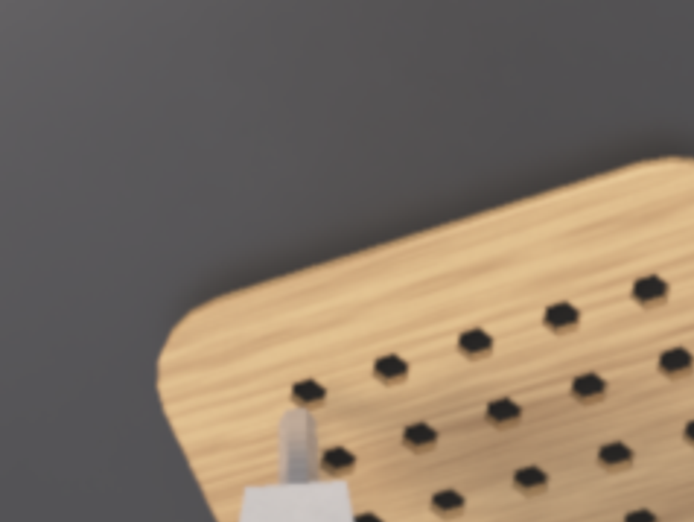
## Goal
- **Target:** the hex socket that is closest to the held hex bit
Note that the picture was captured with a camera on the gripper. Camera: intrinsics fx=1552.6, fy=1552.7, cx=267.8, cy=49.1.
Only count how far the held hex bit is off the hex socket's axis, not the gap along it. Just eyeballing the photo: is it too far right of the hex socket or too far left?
It's too far left.

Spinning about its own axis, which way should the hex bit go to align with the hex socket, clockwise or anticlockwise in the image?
It should go anticlockwise.

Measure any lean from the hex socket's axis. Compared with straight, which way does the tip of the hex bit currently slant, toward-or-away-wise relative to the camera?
Toward the camera

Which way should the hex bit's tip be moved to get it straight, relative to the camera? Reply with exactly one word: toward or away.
away

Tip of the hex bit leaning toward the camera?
Yes

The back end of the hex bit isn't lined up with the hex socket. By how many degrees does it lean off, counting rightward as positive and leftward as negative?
+6.2°

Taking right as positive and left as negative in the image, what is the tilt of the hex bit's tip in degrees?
-6.2°
